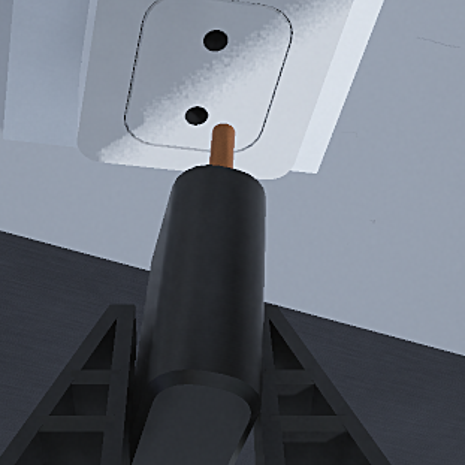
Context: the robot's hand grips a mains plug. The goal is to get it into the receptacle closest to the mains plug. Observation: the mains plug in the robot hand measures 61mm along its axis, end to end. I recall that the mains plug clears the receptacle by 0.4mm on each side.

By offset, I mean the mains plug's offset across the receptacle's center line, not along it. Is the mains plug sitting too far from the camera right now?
Yes

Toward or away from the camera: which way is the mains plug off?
Away from the camera

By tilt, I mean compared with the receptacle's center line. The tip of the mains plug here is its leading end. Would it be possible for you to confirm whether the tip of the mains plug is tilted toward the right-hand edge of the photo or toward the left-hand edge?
It is tilted toward the right-hand edge.

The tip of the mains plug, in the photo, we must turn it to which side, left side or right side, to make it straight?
left

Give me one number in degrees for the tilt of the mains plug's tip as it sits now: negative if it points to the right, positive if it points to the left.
-8°

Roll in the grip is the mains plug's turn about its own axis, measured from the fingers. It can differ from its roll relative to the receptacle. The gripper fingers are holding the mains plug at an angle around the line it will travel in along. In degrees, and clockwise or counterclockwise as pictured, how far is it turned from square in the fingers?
13 degrees, clockwise

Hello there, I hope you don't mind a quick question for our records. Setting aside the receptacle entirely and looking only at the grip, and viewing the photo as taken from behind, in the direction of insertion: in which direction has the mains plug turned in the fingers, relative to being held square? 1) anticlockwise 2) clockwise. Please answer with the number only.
2

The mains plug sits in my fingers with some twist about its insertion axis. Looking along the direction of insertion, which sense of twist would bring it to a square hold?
Counterclockwise

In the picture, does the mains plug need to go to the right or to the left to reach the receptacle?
It needs to go to the right.

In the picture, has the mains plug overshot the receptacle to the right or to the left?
It has overshot to the left.
